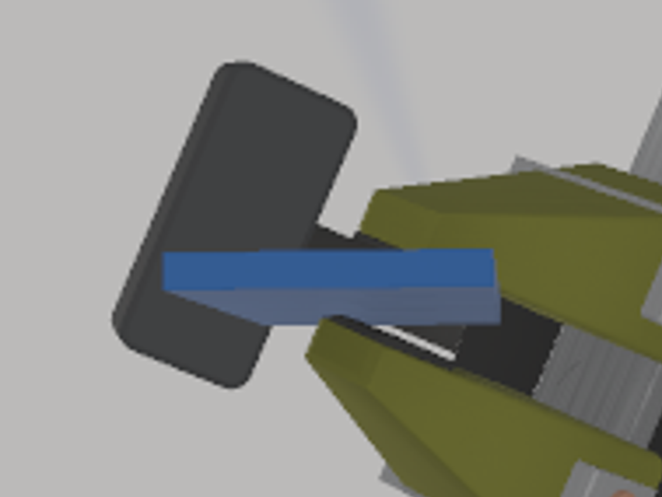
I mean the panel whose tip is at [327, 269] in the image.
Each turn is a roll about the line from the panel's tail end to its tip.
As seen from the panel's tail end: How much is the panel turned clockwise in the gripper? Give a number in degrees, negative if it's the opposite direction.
24
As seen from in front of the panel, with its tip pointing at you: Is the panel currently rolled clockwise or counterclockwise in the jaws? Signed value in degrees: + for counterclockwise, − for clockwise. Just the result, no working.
24
